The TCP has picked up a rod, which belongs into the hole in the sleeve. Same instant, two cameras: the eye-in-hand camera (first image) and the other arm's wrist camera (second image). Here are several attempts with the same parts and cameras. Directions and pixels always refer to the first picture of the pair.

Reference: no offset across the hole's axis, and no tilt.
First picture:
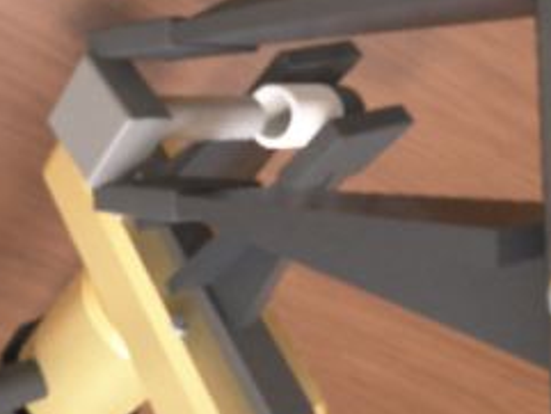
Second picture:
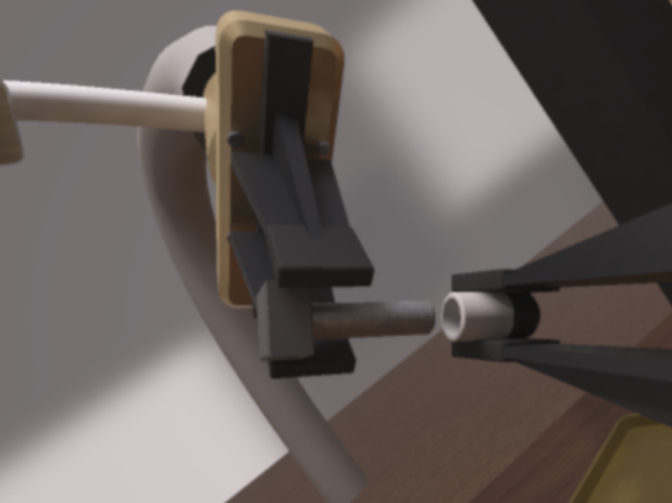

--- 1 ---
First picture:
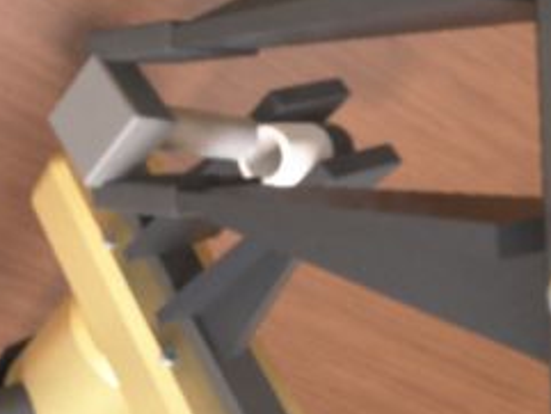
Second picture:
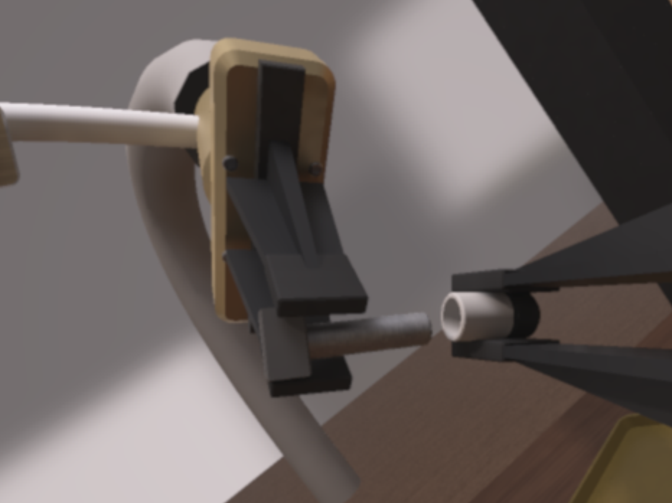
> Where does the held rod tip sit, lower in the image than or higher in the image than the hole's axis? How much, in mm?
3.6 mm higher

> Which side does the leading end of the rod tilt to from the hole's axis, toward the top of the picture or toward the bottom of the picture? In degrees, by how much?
6.5° down

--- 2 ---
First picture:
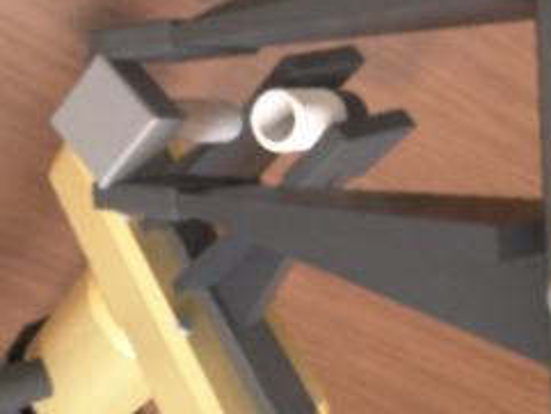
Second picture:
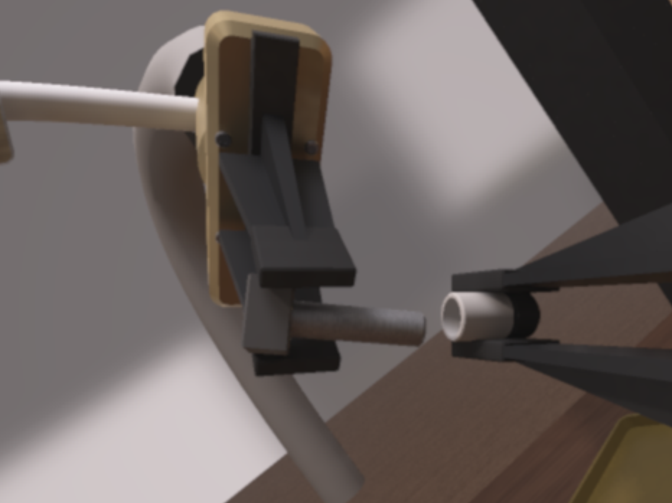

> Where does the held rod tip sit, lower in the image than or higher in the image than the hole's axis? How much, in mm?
0.2 mm higher

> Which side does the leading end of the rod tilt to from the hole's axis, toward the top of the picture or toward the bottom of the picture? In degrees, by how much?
0.8° down

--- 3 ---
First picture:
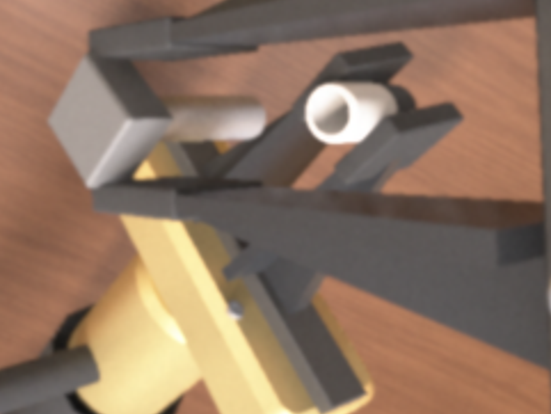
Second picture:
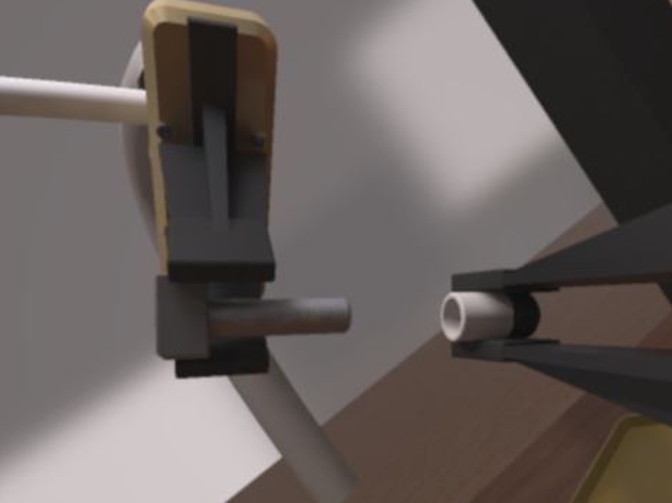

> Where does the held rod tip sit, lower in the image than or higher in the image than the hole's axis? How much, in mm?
0.1 mm lower

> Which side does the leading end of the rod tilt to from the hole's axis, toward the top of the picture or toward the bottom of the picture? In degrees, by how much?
0.3° down
